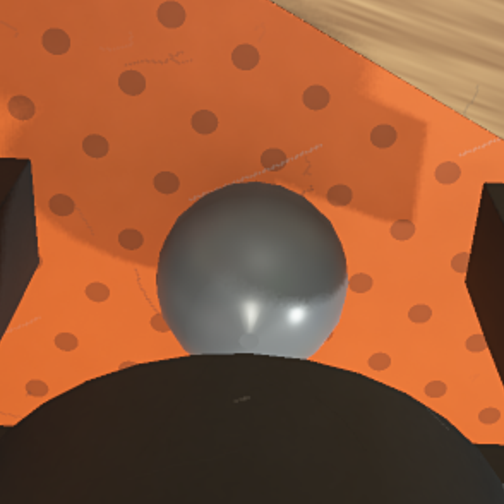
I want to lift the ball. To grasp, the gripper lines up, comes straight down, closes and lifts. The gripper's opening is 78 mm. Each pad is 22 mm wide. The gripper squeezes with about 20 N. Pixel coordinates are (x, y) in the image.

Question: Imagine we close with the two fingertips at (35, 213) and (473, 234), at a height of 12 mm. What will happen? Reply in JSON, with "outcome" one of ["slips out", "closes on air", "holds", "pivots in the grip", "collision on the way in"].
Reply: {"outcome": "holds"}
